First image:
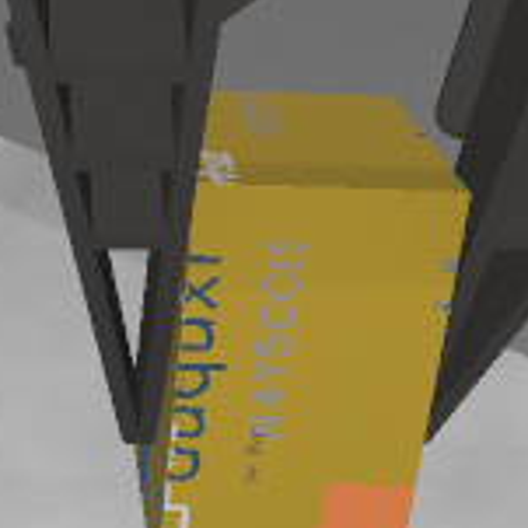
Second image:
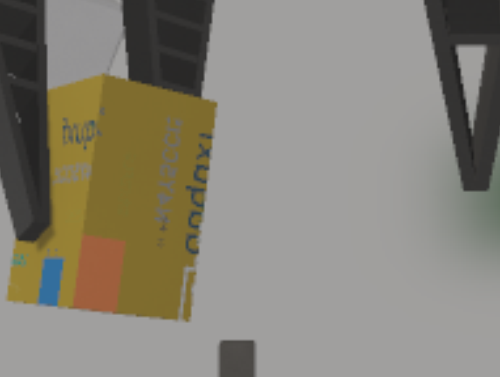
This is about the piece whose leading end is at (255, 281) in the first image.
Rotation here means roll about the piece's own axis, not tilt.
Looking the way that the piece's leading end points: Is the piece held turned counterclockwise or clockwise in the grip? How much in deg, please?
Clockwise, 2 deg
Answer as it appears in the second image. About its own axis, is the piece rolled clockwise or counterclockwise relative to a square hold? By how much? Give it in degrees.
Counterclockwise, 2 deg
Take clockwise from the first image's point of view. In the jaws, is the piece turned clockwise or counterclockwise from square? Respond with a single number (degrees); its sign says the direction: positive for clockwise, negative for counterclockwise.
2
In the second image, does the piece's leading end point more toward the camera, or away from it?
Toward
